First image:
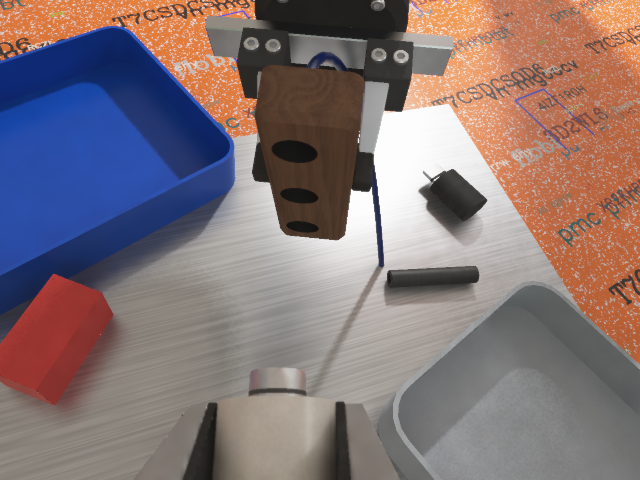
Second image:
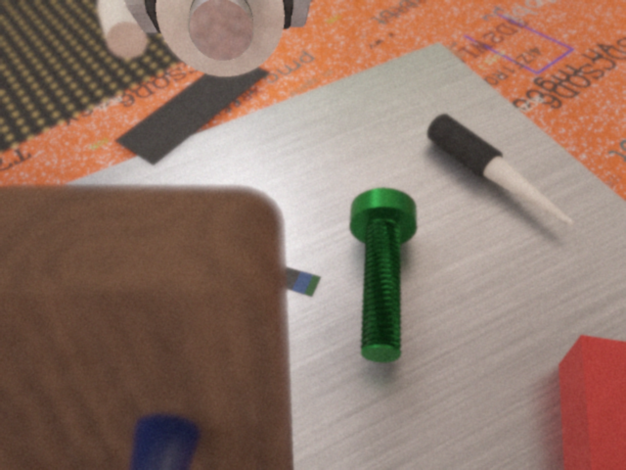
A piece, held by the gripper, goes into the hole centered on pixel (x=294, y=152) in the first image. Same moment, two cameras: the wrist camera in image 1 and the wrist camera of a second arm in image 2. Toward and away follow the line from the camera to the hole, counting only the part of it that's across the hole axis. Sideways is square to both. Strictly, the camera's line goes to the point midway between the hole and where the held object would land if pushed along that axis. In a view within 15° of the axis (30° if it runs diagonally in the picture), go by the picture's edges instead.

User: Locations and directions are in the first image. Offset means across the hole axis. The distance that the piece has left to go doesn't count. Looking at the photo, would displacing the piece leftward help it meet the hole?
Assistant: Yes

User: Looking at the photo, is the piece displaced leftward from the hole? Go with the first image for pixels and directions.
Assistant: No

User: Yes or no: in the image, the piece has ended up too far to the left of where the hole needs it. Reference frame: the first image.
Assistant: No

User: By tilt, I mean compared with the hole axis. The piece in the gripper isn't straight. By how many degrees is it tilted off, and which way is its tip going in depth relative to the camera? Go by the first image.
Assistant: 7°, tip away from the camera

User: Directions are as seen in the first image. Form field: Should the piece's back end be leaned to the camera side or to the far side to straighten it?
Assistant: The back end should be leaned 7° to the far side.

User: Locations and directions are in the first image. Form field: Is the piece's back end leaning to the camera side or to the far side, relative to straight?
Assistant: The back end leans 7° to the camera side.

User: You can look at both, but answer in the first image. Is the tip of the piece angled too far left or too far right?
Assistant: Too far left

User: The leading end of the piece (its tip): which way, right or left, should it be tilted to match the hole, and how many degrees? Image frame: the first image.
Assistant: Right, 6°

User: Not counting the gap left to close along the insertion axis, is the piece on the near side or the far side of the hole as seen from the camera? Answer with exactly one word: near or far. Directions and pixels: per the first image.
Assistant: near
